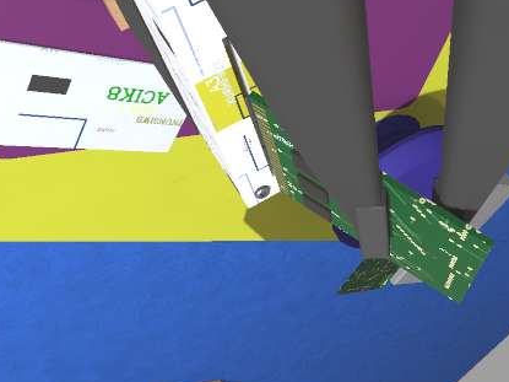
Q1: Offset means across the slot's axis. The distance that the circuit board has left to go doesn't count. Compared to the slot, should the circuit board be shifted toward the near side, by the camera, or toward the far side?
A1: Toward the near side, 5 mm.

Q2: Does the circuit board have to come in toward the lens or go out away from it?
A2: in

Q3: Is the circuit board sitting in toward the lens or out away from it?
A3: out

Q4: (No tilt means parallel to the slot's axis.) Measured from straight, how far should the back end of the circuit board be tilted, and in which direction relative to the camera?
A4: 13°, toward the camera

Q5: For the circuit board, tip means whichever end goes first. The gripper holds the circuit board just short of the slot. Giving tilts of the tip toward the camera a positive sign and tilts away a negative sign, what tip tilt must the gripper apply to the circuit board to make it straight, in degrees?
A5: -13°

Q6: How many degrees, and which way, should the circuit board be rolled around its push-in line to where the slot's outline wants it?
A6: 4° clockwise.

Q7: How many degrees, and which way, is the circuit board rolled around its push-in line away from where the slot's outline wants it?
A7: 4° counterclockwise.

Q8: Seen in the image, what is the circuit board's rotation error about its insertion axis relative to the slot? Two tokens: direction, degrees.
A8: anticlockwise 4

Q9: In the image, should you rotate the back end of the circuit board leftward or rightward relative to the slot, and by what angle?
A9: Leftward, 22°
